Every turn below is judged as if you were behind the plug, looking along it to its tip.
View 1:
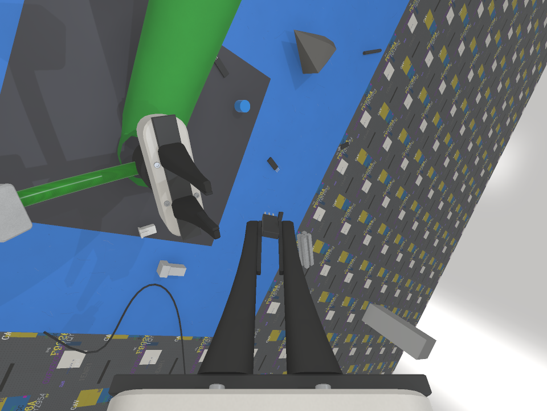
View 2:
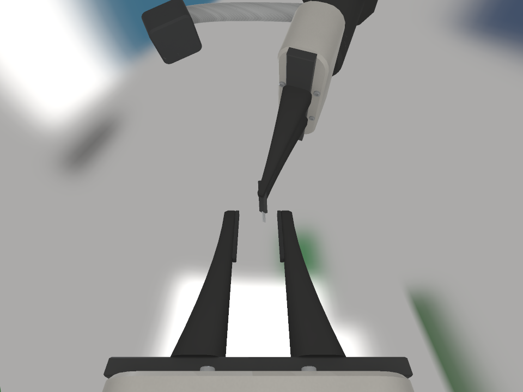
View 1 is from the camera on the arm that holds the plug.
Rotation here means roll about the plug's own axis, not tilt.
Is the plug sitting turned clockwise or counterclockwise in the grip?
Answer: Clockwise
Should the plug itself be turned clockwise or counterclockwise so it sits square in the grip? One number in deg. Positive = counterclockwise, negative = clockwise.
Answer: 13
